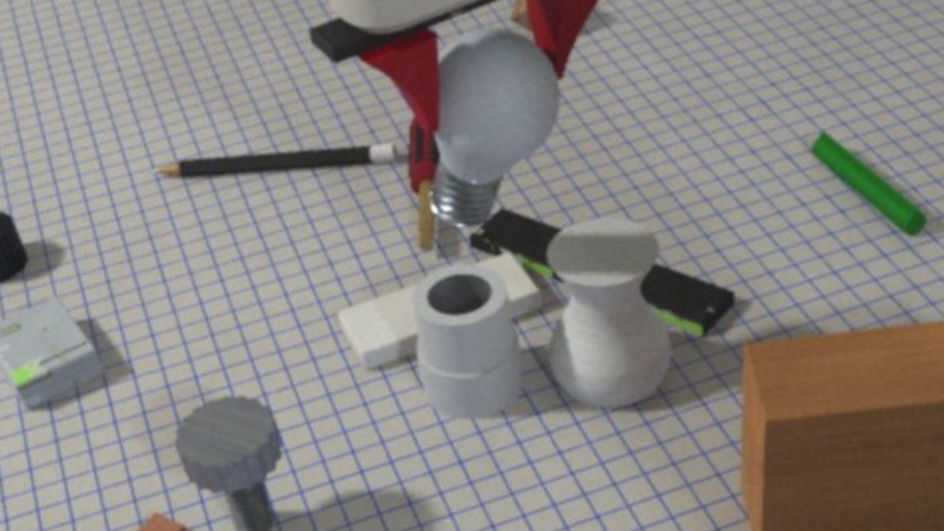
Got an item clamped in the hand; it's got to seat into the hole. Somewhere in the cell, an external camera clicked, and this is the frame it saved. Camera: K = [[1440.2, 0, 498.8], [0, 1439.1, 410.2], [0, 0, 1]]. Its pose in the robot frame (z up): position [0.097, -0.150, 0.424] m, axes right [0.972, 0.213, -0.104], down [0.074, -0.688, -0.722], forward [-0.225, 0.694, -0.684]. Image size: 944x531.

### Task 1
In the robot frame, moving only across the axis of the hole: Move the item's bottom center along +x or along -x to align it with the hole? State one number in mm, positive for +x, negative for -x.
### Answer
-5
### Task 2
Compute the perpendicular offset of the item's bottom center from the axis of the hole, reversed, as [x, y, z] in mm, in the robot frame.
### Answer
[-4.5, -4.2, 0.0]
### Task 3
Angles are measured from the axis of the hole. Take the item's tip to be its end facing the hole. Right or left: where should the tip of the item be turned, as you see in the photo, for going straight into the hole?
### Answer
right
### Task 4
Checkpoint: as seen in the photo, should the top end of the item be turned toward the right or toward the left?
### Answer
left
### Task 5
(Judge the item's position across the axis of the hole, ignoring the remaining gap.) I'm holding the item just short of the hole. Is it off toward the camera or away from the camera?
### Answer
It's off away from the camera.
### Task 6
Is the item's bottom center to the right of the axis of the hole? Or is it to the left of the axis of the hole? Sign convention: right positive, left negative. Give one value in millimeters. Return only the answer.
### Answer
6
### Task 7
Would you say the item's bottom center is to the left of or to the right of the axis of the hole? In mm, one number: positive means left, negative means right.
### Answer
-6
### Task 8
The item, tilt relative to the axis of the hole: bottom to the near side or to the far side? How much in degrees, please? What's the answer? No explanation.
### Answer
Far side, 11.6 deg
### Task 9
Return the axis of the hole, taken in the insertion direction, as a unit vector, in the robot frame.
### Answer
[0.00, 0.00, -1.00]
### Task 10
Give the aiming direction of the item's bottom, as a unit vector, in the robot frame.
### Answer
[-0.35, 0.08, -0.93]
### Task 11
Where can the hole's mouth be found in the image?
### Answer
(459, 294)
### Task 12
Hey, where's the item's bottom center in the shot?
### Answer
(459, 205)
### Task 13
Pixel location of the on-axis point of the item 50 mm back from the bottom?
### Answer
(488, 111)
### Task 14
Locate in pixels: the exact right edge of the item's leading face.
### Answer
(488, 208)
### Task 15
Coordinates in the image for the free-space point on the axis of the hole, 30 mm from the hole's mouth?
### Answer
(450, 236)
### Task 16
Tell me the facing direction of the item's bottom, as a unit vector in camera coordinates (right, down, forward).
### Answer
[-0.23, 0.59, 0.77]
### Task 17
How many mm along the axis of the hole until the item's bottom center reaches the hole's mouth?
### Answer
42 mm
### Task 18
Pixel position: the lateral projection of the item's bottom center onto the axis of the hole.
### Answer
(446, 211)
